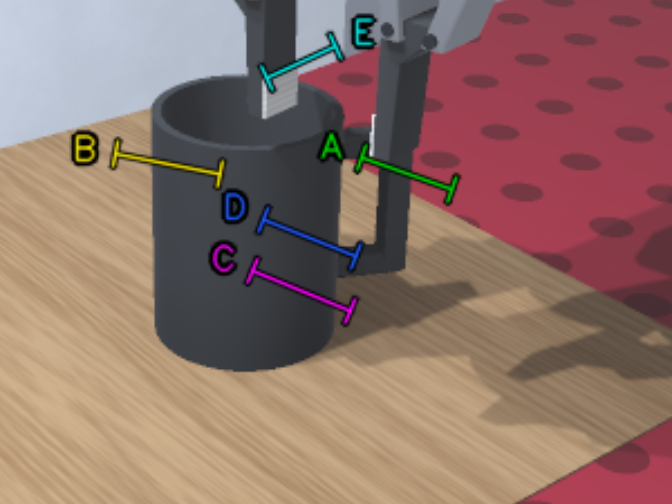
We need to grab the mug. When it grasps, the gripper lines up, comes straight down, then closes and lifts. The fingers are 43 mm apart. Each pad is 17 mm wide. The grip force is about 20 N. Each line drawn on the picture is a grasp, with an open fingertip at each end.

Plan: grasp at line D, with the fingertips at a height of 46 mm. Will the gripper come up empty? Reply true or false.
false
